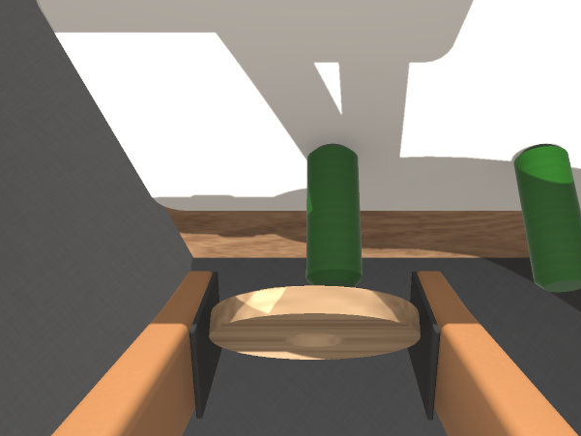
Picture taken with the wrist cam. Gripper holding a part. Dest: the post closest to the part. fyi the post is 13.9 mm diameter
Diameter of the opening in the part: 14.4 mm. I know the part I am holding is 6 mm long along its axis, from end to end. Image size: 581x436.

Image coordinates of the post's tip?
(334, 286)
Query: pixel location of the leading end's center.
(314, 316)
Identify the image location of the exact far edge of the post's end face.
(334, 292)
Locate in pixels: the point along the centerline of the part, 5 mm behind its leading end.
(314, 337)
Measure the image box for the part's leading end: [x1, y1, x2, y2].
[211, 285, 418, 338]
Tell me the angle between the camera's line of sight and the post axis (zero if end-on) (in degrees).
72
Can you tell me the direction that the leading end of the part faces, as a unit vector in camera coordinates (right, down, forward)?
[0.00, -0.91, 0.42]
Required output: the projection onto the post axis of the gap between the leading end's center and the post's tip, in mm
7.7
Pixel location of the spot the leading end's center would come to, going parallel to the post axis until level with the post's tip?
(314, 285)
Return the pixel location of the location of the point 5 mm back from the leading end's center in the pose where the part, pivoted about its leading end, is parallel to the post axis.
(314, 337)
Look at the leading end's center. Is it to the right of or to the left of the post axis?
left
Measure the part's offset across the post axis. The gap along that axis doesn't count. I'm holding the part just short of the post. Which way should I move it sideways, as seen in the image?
Right.
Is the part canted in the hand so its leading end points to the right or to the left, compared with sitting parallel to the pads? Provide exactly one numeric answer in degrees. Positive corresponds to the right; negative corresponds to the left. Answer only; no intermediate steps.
0
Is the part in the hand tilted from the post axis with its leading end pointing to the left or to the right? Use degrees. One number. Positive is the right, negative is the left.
0
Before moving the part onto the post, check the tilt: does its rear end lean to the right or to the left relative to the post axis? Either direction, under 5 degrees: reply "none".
none
